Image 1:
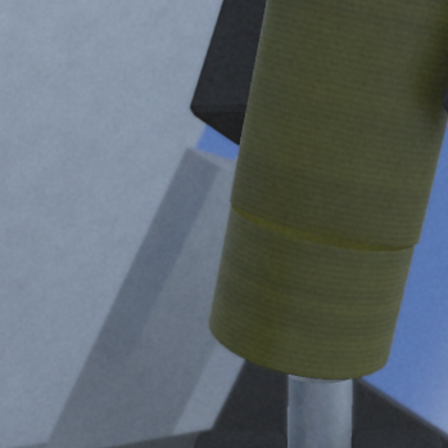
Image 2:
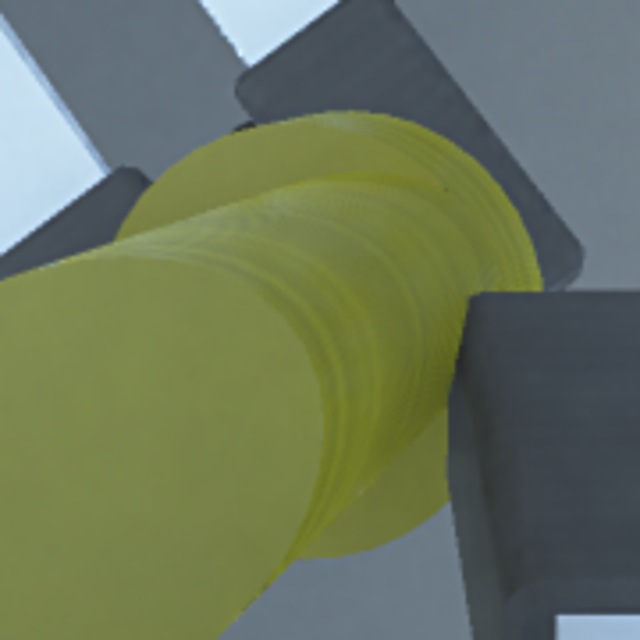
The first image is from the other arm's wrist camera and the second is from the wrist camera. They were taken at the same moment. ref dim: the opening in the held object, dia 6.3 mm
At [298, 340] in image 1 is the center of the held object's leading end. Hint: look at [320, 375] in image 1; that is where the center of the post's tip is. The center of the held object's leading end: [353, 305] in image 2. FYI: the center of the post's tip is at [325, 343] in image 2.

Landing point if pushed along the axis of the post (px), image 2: [348, 294]

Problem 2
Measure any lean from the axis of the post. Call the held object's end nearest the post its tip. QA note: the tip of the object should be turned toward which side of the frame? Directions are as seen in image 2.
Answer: Left

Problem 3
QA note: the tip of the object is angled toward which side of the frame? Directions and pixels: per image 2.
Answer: Right
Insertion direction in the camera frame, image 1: [-0.02, 1.00, 0.07]
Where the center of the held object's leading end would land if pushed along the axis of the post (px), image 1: [297, 377]
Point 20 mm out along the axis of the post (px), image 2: [353, 428]

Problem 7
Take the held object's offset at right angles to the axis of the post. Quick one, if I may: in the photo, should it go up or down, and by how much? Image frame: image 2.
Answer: Down, 2.1 mm

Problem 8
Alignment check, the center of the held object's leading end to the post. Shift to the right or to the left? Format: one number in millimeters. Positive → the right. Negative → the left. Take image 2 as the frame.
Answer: -1.0
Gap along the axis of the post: 3.3 mm

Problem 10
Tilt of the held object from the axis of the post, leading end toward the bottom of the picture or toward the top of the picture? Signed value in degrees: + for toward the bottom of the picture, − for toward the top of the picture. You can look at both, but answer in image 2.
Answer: 1

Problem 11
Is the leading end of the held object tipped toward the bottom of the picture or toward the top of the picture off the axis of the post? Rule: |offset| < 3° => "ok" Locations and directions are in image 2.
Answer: ok
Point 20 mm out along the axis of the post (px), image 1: [324, 152]

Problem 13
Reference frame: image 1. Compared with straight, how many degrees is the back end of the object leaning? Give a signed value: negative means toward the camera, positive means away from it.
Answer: -9°

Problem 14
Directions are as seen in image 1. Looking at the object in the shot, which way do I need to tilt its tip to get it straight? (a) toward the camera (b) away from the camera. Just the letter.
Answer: a
